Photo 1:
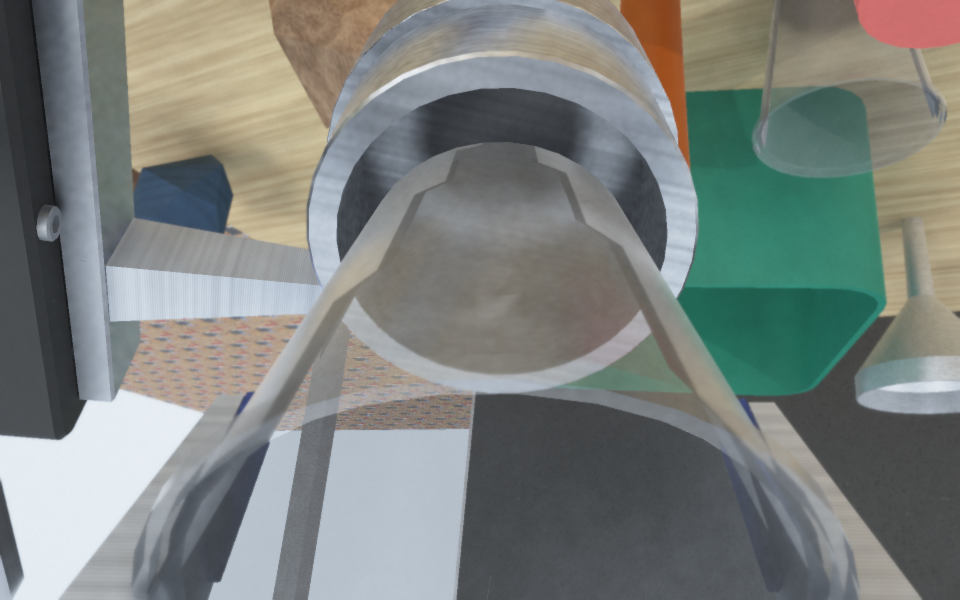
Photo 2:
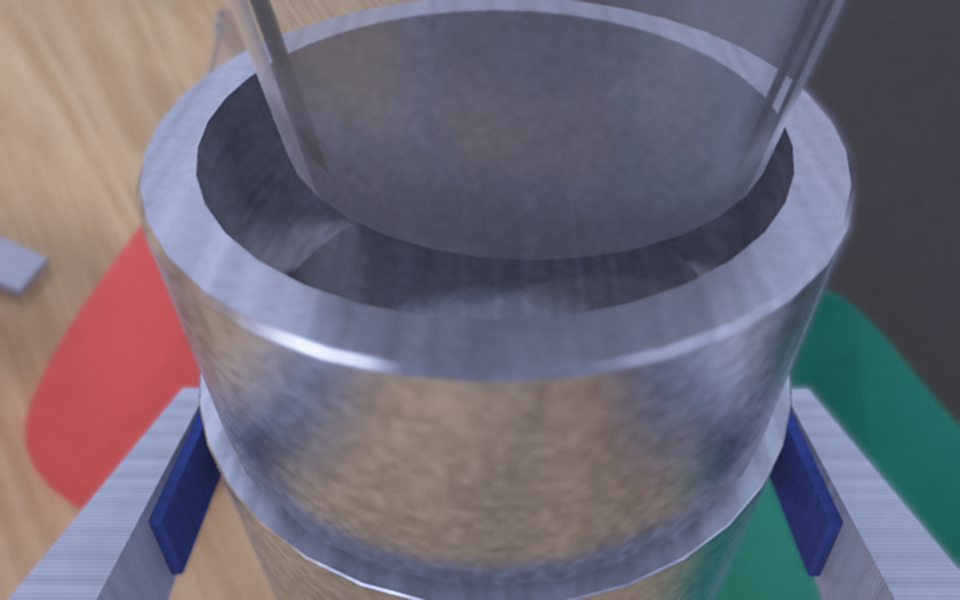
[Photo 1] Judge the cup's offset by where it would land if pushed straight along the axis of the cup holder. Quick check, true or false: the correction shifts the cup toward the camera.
True

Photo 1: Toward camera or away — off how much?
2.2 mm away from the camera.

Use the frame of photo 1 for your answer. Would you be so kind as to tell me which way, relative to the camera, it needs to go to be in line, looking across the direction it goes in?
Toward the camera
